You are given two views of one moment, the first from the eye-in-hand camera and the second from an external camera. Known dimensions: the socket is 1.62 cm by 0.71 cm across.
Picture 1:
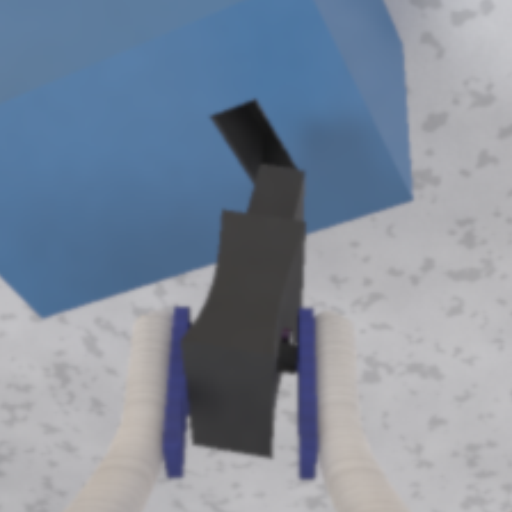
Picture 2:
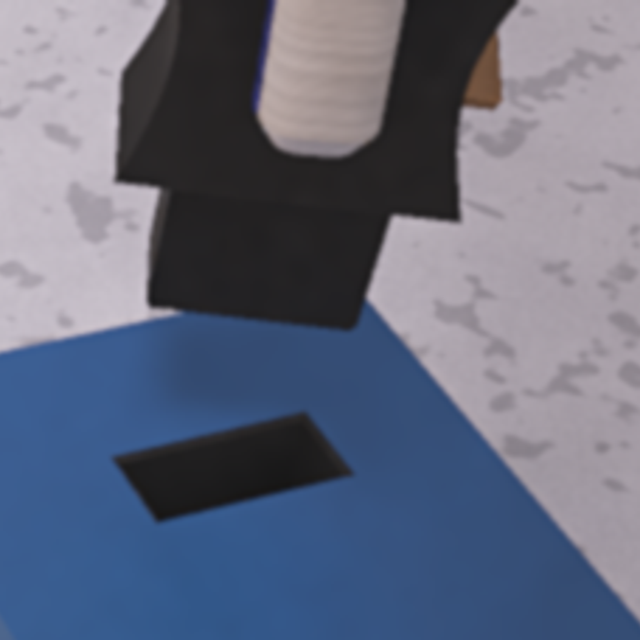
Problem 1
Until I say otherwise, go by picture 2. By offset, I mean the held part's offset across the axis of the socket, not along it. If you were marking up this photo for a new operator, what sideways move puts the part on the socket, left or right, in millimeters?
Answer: Right, 1.2 mm
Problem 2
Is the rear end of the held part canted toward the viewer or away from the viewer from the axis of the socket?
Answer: Toward
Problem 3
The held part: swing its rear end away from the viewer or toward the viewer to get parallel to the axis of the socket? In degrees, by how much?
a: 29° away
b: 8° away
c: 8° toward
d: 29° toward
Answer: b
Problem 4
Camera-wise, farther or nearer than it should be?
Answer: Farther
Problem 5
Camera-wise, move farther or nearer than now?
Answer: Nearer
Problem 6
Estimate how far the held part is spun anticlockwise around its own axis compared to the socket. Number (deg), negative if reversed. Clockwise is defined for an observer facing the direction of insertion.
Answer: -27
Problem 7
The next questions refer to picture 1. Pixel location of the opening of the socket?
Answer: [257, 147]
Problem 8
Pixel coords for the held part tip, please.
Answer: [282, 204]
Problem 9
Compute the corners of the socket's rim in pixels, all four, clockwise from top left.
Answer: [213, 117], [254, 101], [299, 176], [260, 189]
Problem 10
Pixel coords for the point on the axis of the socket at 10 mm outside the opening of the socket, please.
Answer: [254, 190]
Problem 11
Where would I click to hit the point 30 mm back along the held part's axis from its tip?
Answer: [240, 363]
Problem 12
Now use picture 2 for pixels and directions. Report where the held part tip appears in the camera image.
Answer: [249, 289]
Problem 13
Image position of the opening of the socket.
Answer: [232, 465]
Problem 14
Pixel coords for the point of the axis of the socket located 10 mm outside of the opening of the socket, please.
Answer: [252, 364]
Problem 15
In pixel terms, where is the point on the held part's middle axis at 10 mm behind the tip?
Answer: [275, 191]
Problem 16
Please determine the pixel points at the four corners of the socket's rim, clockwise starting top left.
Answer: [119, 459], [303, 416], [346, 472], [159, 517]
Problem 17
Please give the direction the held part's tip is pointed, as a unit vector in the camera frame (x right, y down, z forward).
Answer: [-0.06, 0.58, 0.81]
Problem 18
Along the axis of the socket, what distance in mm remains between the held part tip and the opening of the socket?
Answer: 13.6 mm
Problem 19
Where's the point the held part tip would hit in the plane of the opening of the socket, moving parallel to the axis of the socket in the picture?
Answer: [224, 427]
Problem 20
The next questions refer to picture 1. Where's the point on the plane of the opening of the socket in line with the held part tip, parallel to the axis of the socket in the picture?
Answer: [285, 145]
